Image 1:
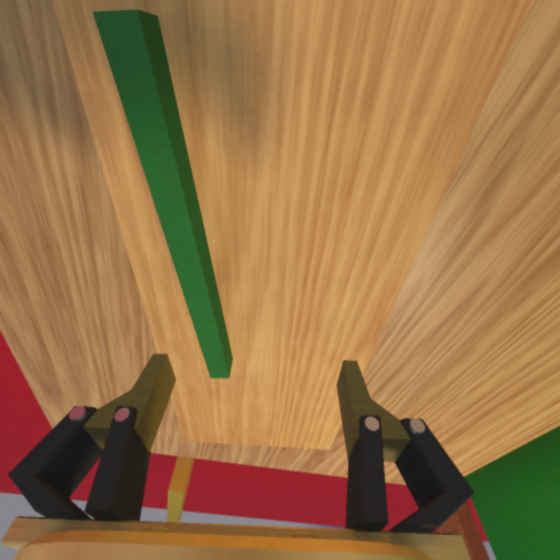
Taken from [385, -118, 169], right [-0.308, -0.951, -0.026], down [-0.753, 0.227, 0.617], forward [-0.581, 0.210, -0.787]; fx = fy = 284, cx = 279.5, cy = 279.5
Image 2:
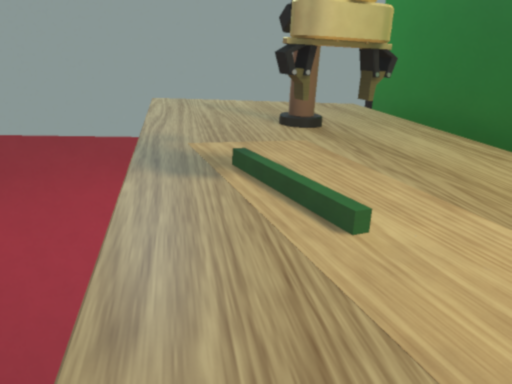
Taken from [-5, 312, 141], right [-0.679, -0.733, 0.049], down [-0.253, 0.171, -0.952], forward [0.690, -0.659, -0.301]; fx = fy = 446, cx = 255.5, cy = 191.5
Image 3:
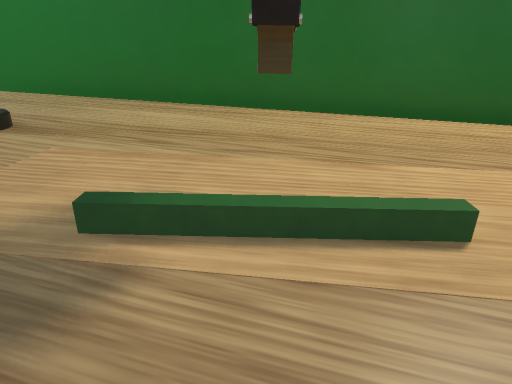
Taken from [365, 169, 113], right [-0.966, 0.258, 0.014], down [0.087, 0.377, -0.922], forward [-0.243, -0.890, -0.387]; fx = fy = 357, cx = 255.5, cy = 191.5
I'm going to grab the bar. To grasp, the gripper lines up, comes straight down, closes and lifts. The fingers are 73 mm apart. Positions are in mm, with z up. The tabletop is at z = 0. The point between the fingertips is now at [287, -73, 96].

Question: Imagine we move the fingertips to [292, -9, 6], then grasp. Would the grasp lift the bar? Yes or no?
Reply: Yes

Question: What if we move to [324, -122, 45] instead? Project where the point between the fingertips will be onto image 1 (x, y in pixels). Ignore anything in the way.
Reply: [335, 211]

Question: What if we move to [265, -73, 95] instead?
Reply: [271, 393]

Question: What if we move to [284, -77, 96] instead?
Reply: [266, 372]

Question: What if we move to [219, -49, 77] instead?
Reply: [261, 410]
